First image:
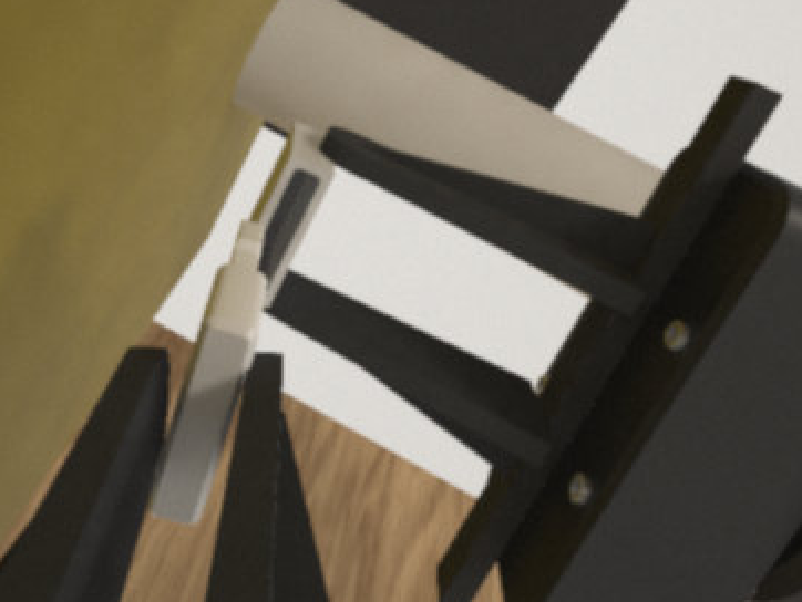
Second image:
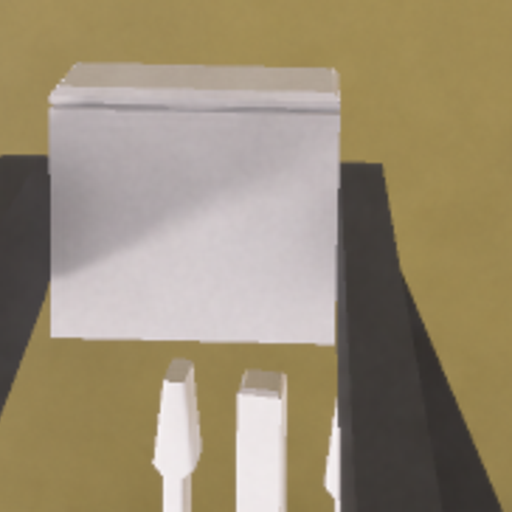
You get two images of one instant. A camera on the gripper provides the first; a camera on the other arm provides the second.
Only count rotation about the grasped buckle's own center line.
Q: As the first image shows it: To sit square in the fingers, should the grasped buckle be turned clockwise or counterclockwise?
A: Counterclockwise
